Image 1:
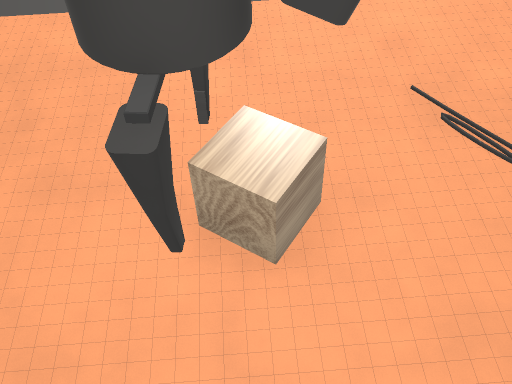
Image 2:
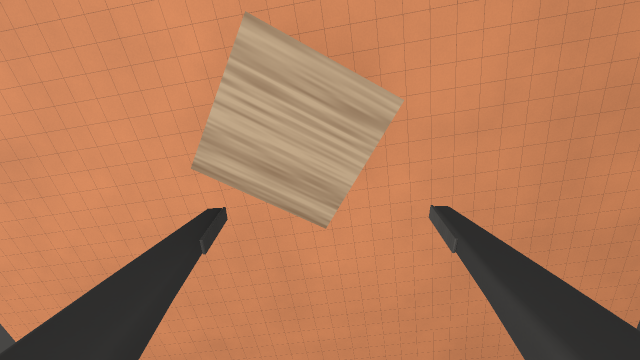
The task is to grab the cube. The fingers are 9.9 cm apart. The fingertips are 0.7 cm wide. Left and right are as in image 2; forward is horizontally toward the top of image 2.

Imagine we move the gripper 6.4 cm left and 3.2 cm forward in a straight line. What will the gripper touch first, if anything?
The cube
